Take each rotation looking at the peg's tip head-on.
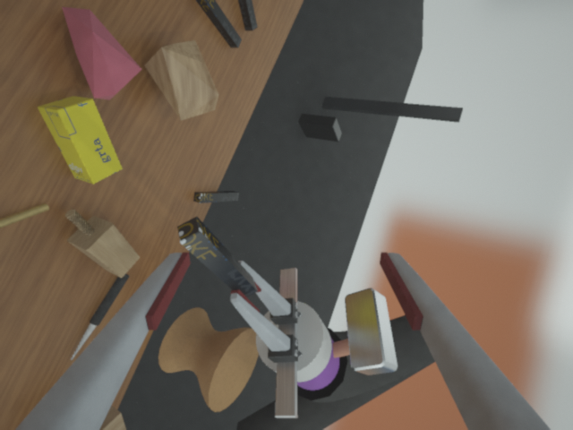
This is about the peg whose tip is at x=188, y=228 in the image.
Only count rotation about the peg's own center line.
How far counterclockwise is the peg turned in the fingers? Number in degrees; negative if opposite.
+23

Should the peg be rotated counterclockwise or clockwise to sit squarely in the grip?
clockwise
